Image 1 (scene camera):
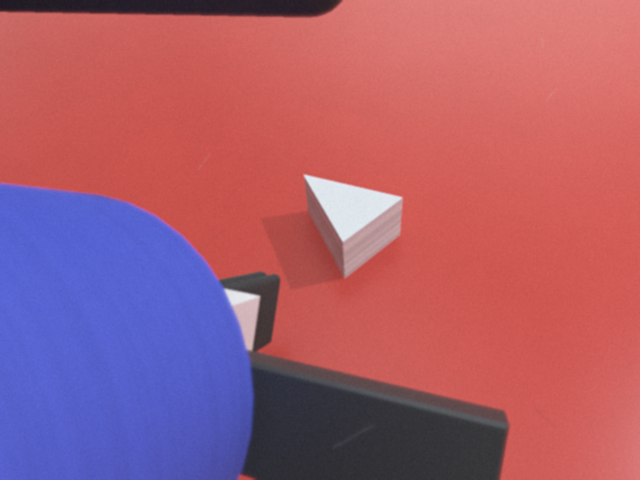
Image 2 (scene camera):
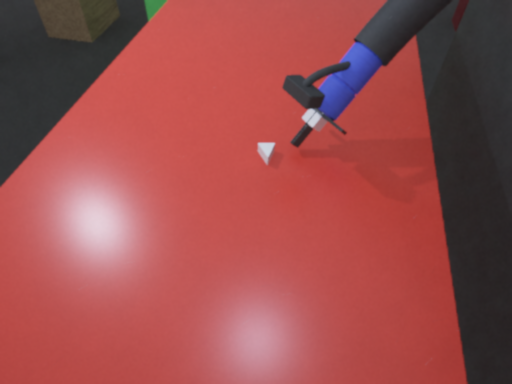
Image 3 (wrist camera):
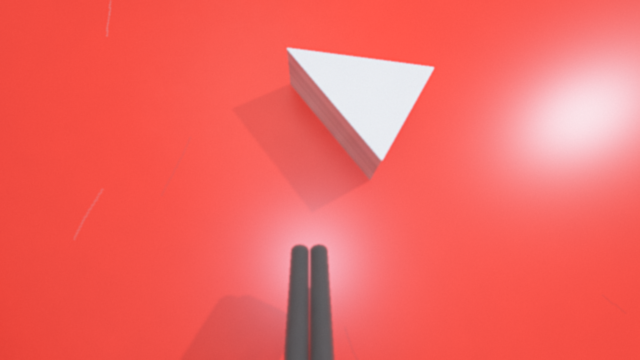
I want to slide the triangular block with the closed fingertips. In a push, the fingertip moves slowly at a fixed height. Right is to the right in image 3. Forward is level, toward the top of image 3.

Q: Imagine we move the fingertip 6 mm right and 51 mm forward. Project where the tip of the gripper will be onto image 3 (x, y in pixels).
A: (333, 89)

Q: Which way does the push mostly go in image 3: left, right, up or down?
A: up

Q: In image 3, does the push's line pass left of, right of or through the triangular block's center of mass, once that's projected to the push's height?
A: Left of it

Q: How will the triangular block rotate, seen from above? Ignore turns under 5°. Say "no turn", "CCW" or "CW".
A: CW
